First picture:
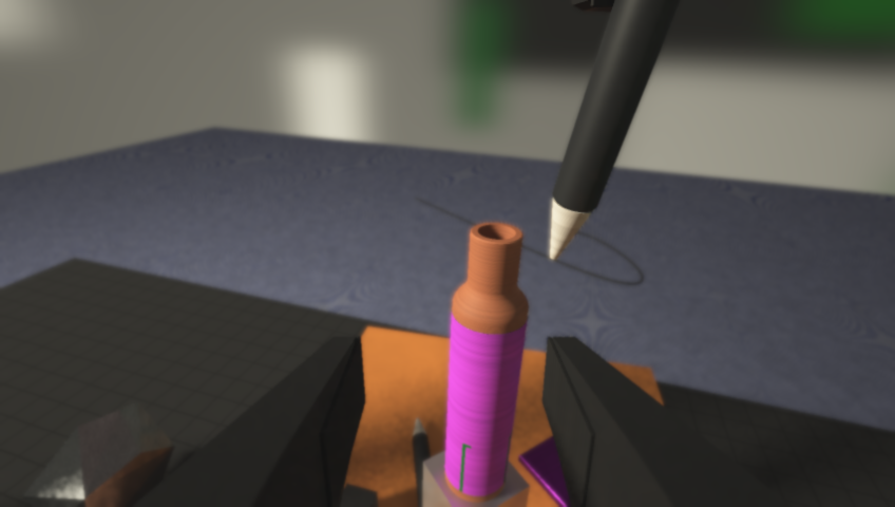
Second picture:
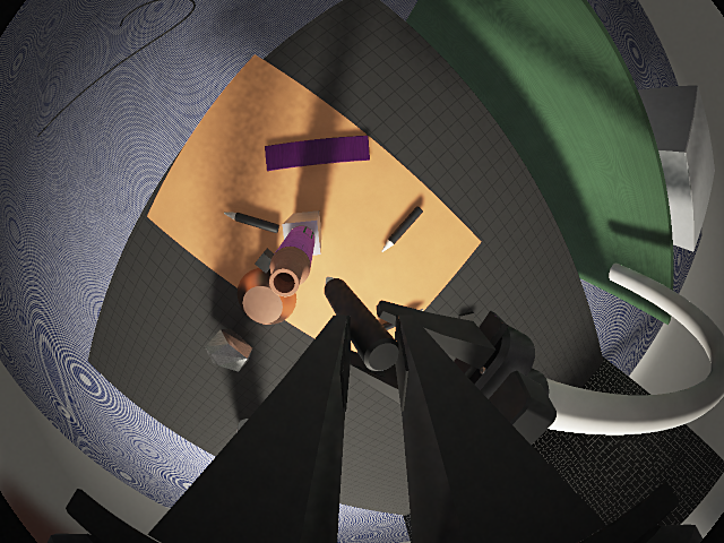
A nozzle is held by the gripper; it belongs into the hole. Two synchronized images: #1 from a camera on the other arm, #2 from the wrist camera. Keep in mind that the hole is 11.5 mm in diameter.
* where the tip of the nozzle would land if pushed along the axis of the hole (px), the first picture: [552, 262]
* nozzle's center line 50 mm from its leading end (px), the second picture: [358, 321]
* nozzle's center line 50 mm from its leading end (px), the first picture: [628, 50]
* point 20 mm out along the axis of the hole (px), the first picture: [502, 166]
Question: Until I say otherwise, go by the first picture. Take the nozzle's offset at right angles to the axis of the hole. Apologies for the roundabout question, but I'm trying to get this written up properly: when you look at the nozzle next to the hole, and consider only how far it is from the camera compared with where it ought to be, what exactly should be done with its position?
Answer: Move it farther from the camera
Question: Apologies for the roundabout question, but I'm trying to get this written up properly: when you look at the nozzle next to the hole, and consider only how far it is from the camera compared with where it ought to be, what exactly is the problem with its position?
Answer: It's too close to the camera
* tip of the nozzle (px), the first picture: [553, 257]
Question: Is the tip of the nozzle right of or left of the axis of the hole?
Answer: right
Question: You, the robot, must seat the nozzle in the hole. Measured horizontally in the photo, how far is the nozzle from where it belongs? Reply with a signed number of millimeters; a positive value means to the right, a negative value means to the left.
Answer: +16.4 mm
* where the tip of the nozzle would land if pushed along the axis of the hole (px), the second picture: [327, 277]
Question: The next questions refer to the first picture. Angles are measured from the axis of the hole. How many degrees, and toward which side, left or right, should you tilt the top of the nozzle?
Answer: 9 degrees, left
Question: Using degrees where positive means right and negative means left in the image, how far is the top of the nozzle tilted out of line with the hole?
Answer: 9°
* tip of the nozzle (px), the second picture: [327, 278]
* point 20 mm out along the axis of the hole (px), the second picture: [278, 298]
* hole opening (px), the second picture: [284, 282]
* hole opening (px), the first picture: [496, 231]
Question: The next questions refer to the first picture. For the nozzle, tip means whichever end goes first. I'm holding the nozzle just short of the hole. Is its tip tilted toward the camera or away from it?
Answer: Away from the camera.
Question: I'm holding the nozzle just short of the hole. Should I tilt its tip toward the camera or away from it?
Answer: Toward the camera.
